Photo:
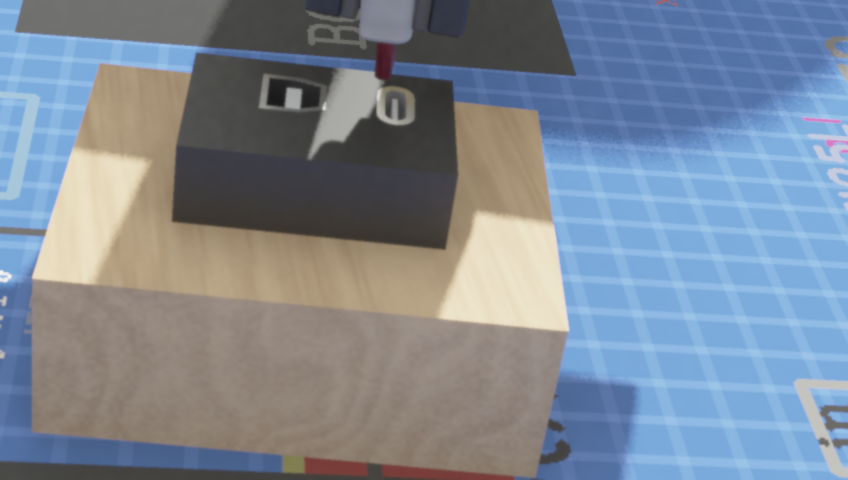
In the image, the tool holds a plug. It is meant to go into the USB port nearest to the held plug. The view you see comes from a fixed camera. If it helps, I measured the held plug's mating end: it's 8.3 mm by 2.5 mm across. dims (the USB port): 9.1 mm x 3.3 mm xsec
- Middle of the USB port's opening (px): (395, 105)
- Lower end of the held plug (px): (384, 67)
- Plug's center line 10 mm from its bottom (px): (389, 7)
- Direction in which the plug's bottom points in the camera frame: [-0.08, 0.82, 0.57]
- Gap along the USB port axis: 0.63 cm
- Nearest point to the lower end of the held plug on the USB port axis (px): (400, 68)
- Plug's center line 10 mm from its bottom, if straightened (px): (393, 7)
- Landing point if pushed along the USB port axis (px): (379, 104)
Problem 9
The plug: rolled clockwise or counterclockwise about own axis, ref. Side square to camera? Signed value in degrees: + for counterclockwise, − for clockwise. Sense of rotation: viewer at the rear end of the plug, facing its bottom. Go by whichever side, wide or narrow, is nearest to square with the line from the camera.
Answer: -5
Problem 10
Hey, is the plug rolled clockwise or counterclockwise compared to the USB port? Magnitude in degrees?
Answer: Clockwise, 6 degrees
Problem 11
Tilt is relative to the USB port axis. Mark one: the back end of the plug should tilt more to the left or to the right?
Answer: right
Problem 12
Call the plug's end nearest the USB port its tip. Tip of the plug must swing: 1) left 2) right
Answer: 1
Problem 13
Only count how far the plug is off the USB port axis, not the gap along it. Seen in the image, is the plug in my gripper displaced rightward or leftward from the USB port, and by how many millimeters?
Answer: Leftward, 2.4 mm
